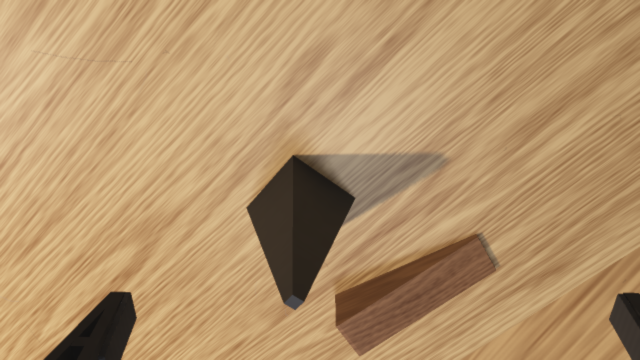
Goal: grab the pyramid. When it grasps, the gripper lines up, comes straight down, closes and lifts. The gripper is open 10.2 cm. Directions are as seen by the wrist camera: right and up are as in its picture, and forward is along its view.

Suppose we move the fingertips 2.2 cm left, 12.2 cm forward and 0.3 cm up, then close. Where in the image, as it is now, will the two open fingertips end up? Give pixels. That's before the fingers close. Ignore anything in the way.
[174, 236] and [416, 236]

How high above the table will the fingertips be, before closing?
4.6 cm

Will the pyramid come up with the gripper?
No.
